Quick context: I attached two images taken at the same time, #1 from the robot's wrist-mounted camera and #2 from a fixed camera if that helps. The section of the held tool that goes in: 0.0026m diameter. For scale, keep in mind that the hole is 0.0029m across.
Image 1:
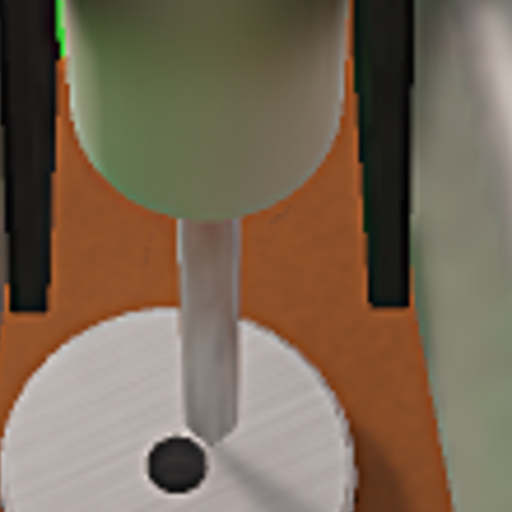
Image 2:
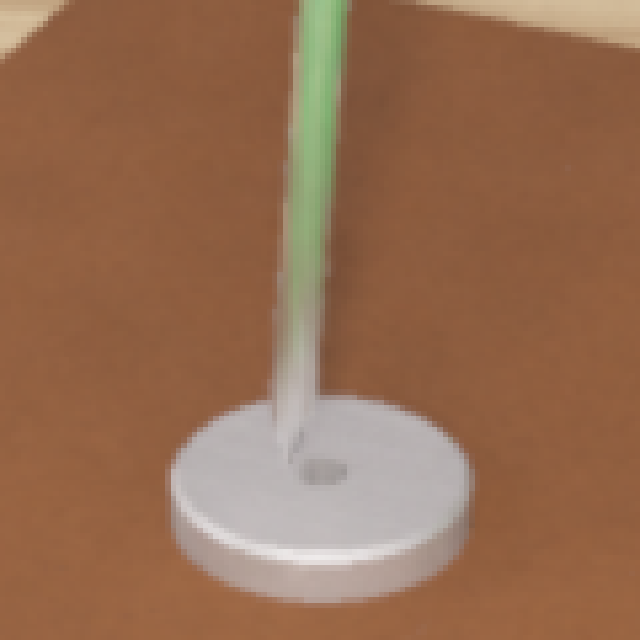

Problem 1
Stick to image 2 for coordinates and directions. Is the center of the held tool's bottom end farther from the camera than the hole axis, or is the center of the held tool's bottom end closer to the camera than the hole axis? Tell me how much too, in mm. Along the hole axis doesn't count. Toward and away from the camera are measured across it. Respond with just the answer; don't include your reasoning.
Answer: farther, 1 mm
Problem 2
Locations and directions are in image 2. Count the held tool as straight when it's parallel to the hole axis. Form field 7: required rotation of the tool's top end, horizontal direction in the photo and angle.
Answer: Left, 3°
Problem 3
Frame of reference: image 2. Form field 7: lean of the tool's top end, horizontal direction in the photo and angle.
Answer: Right, 3°
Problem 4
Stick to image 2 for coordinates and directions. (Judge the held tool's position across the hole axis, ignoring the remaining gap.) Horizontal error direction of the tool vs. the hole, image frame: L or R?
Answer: L
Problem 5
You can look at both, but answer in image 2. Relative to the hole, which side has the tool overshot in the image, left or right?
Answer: Left
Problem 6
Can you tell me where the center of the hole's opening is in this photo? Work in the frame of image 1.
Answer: [177, 465]
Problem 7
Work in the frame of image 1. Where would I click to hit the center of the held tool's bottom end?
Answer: [211, 442]
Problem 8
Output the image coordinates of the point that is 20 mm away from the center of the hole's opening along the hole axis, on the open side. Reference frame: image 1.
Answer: [171, 274]
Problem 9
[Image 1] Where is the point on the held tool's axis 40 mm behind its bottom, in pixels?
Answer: [206, 90]
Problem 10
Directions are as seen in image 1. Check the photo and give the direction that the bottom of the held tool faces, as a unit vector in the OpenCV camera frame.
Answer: [0.02, 0.49, 0.87]
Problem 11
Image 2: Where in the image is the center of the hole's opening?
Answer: [321, 471]
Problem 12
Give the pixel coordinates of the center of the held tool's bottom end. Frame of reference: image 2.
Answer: [288, 463]
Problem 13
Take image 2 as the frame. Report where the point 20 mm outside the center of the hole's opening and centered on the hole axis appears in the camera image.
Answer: [324, 156]
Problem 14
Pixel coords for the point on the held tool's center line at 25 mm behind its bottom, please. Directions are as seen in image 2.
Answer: [319, 55]
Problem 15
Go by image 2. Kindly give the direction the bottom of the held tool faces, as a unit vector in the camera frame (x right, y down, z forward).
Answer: [-0.07, 0.88, 0.47]
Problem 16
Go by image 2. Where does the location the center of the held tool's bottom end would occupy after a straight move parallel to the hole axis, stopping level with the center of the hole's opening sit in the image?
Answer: [288, 466]
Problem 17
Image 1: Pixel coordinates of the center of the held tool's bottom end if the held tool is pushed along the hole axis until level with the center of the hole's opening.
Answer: [211, 443]
